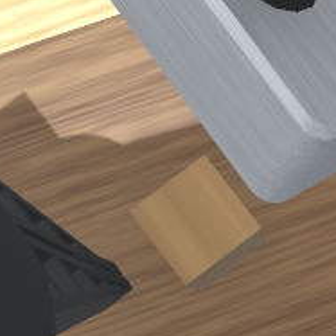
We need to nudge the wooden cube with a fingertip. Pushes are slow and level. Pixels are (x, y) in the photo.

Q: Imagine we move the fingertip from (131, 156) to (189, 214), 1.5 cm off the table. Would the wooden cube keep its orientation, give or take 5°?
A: Yes.
